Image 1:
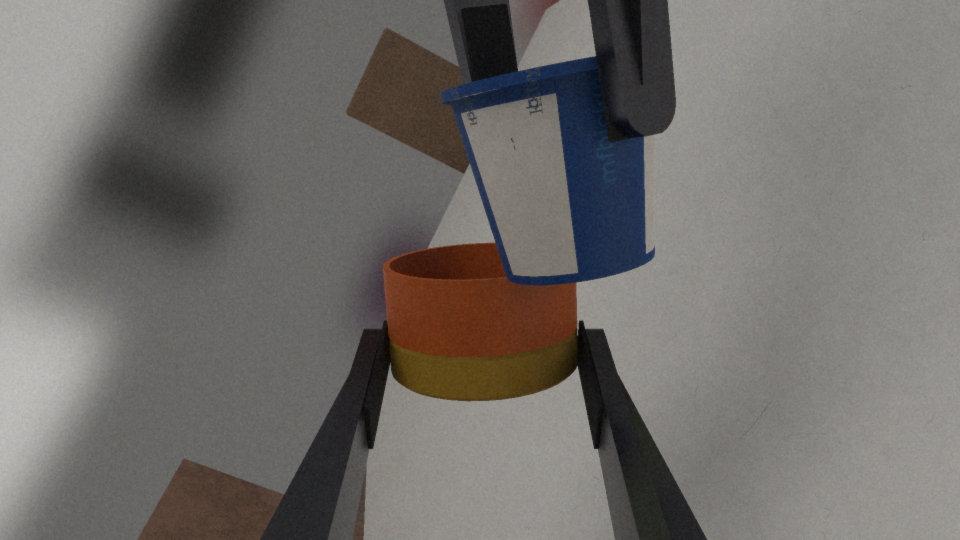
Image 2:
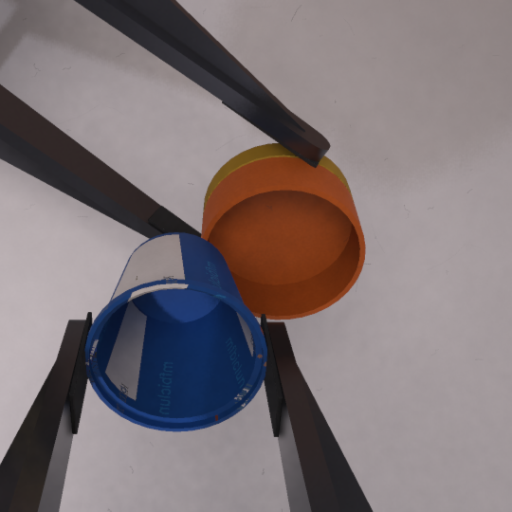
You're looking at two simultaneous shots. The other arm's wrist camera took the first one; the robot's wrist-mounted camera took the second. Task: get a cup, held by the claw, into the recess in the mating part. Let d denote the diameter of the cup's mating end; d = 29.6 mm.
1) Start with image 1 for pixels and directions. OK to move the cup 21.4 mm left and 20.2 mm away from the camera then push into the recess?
Not yet. Tilt the cup's rear end 8° right, pivoting on its leading end. Then make that move, and slide it straight in.
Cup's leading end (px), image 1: [579, 264]
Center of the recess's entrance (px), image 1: [479, 259]
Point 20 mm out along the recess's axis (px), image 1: [474, 172]
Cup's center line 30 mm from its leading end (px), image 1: [555, 113]
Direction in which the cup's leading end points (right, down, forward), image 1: [0.18, 0.96, 0.20]
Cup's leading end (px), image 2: [176, 279]
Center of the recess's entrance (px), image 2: [281, 257]
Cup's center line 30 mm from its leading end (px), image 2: [176, 343]
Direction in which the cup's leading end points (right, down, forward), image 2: [0.02, -0.47, 0.88]
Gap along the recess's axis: 2.1 mm
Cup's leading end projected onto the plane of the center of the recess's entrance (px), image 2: [177, 275]
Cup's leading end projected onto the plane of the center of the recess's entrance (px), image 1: [579, 274]
